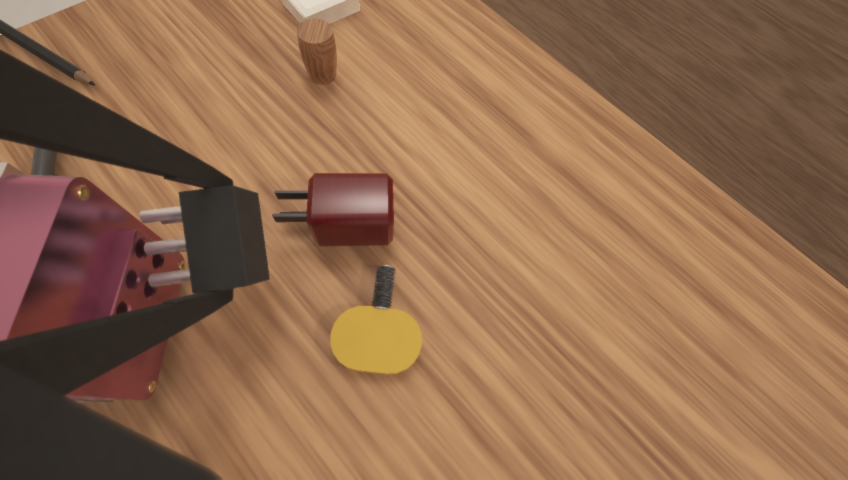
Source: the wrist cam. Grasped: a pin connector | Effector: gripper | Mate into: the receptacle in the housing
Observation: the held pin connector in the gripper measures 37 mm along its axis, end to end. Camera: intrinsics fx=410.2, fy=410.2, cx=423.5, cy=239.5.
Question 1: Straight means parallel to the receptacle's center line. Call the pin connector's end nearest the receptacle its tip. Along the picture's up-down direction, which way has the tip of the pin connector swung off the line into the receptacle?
Downward

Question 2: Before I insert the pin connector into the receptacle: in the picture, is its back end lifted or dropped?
Lifted

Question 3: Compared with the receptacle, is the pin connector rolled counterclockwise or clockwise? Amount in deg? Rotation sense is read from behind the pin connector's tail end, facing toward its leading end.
23 degrees counterclockwise

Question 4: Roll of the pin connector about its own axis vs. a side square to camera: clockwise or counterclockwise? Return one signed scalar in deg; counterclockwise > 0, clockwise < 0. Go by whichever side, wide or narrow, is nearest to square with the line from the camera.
-3

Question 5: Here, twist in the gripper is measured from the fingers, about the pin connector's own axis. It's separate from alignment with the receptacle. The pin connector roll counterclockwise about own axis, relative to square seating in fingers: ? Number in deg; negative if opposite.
0

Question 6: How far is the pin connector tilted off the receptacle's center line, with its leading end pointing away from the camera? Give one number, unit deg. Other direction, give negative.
3

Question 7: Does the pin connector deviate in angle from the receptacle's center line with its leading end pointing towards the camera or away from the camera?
away

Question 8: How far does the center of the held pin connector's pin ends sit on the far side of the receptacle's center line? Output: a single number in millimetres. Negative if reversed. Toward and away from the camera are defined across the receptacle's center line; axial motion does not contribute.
3.4
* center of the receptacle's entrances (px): [142, 284]
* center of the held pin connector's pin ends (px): [157, 248]
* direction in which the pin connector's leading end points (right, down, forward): [-0.99, 0.13, -0.04]
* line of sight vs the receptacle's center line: 60 degrees
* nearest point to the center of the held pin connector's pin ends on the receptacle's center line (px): [149, 284]
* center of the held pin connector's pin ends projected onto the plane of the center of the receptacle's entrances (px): [150, 248]
